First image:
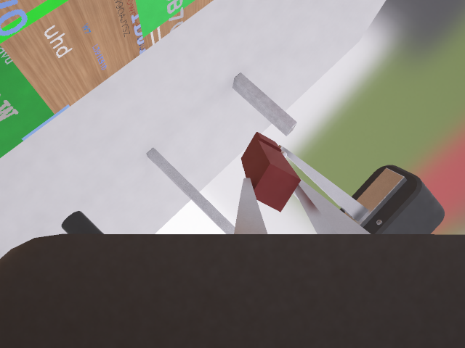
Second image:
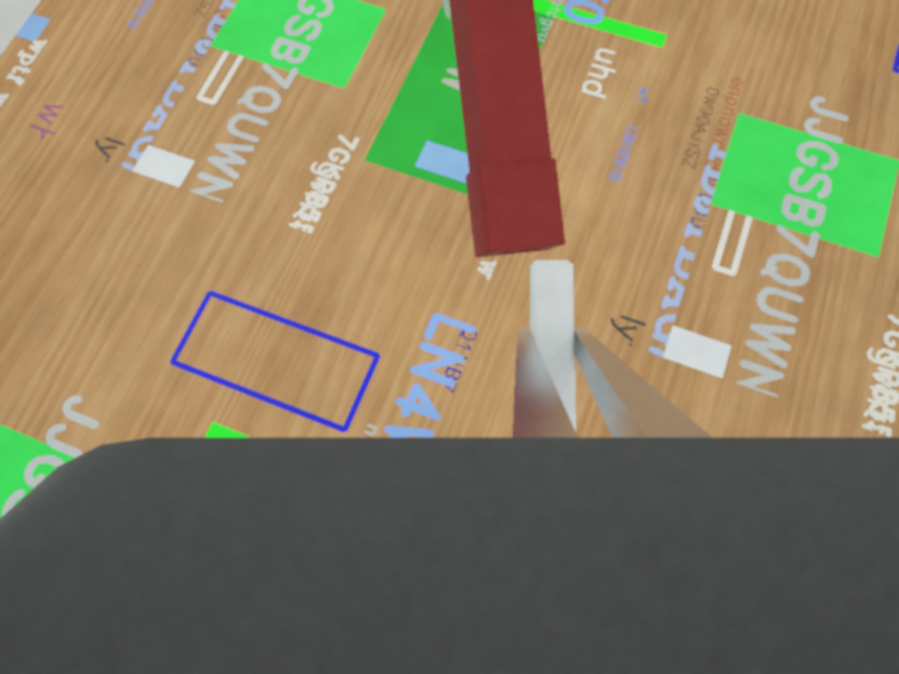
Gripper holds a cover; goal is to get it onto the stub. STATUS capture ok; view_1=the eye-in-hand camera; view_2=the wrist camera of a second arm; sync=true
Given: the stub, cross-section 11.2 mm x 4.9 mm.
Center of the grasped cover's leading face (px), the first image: (258, 150)
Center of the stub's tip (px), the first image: (280, 158)
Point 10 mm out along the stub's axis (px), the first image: (283, 159)
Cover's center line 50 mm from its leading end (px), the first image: (267, 170)
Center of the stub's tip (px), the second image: (551, 261)
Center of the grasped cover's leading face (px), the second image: (519, 251)
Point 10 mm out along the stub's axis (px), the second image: (550, 223)
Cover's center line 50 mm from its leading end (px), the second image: (498, 75)
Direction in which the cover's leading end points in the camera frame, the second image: [0.12, 0.99, 0.03]
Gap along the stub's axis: 6 mm
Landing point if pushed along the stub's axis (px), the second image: (519, 272)
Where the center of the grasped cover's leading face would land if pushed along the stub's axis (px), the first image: (257, 150)
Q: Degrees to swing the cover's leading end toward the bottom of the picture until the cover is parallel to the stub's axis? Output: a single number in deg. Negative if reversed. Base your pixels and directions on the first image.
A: 10
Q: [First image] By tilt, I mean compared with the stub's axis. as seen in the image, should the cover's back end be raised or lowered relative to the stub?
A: it should be raised.
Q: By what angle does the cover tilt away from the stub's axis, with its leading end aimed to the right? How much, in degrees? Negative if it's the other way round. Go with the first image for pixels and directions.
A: -1
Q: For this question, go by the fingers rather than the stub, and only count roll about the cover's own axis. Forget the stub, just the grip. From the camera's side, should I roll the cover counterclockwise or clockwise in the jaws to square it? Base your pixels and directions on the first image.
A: counterclockwise
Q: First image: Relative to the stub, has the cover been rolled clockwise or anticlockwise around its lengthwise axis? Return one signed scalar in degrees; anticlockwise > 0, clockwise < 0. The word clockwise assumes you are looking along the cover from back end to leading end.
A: 12
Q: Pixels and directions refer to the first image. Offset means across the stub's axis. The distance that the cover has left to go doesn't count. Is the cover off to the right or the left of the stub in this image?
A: The left
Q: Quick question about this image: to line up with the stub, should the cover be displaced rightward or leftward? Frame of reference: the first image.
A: It should be displaced rightward.
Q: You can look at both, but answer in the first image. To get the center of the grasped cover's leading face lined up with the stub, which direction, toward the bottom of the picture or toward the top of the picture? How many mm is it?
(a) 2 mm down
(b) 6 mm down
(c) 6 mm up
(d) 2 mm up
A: b
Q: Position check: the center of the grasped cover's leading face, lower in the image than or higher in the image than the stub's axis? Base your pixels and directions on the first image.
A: Higher
